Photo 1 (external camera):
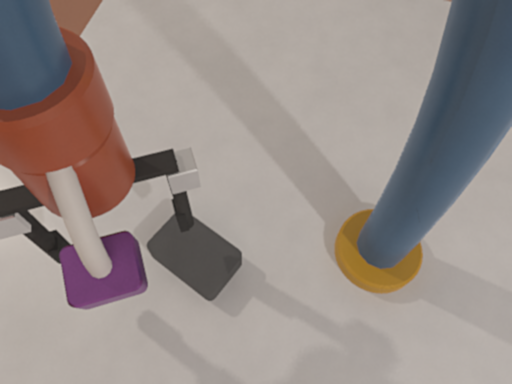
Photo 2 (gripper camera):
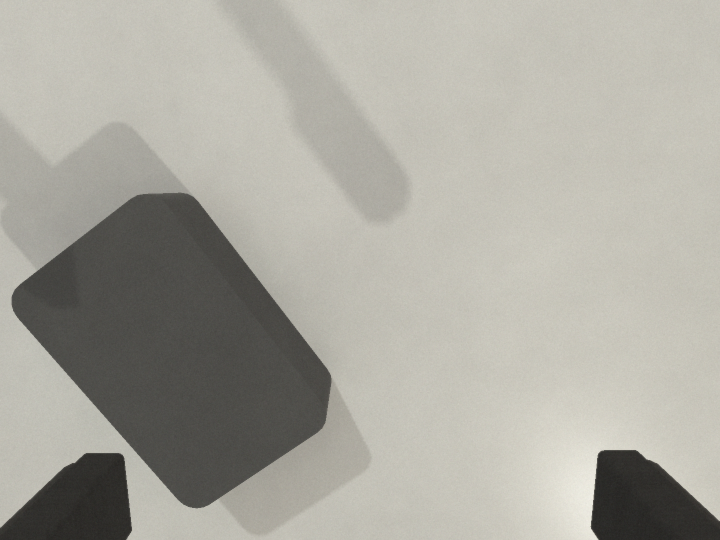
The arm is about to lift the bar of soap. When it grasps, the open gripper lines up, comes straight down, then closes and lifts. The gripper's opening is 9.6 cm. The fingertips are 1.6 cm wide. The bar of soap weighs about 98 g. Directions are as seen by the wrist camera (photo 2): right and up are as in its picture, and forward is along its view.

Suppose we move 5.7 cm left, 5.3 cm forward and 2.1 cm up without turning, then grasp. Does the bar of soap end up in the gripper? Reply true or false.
true
